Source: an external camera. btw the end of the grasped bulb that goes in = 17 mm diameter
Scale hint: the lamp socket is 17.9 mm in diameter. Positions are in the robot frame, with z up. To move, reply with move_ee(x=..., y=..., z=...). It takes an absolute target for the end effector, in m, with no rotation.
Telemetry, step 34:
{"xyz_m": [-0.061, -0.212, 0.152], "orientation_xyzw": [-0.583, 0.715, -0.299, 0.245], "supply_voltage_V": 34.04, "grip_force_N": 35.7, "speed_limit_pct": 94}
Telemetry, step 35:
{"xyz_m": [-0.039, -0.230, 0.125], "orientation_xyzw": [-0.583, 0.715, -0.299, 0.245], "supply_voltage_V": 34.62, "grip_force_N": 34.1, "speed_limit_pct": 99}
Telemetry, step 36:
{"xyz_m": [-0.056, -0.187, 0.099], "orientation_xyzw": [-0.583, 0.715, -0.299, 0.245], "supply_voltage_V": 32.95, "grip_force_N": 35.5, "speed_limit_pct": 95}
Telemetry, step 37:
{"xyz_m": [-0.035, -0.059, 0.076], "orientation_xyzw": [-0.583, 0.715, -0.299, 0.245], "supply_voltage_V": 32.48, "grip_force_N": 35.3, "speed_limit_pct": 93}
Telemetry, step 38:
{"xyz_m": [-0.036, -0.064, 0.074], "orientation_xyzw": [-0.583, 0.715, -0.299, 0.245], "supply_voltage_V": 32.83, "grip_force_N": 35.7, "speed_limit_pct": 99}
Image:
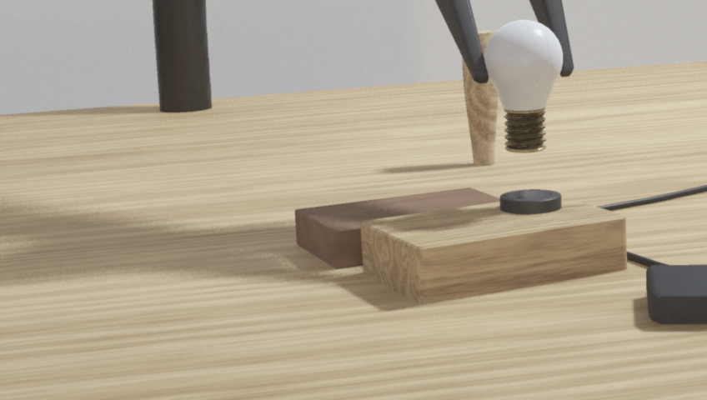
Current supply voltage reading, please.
32.83 V
